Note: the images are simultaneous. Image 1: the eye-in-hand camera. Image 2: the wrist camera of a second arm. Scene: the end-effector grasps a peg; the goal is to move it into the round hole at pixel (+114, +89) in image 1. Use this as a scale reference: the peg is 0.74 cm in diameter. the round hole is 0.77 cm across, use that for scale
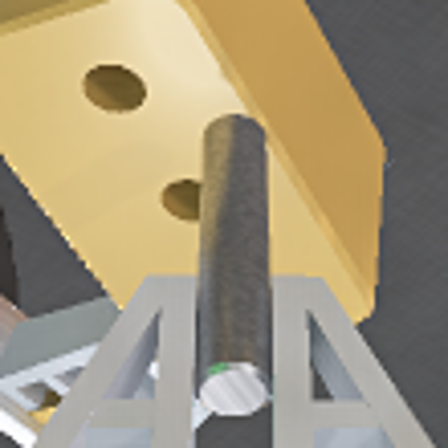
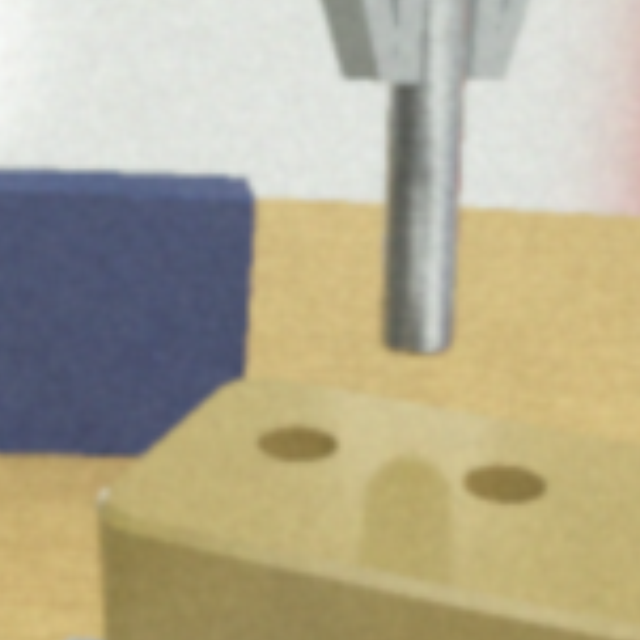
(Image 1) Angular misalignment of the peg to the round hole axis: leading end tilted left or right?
left
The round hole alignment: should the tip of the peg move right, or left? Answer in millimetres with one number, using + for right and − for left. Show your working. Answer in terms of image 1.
Leading end at [234, 137], round hole at [114, 89]
Gap along the axis ≈ 5.9 mm
Pushed straight in, it lands at [240, 102]
Its miss has a component of 126.4 px right
Scale that way ≈ 8.55 px/mm
Offset = 126.4 / 8.55 = 14.8 mm
=> -14.8
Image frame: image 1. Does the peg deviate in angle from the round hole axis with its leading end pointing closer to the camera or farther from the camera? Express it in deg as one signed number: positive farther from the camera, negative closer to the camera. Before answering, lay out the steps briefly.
Leading end at [234, 137]
30 mm back along its center line: [233, 321]
If it were straight, that would be at [199, 344]
The difference has a component of 26.1 px closer to the camera
At about 6.22 px/mm, that's 26.1 / 6.22 = 4.2 mm
Its back end leans asin(4.2 / 30) = 8° that way, so its leading end points farther from the camera
=> 8
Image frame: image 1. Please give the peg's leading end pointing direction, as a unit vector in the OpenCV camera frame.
[0.04, -0.53, 0.85]
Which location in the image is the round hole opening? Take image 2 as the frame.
[297, 444]
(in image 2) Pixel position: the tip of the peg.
[416, 348]
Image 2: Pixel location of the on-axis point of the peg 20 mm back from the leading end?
[424, 144]
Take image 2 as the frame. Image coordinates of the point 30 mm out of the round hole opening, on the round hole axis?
[304, 130]
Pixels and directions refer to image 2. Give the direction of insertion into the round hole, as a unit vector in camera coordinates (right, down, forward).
[-0.04, 0.92, 0.39]
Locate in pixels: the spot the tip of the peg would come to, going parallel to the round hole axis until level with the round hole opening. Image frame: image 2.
[413, 403]
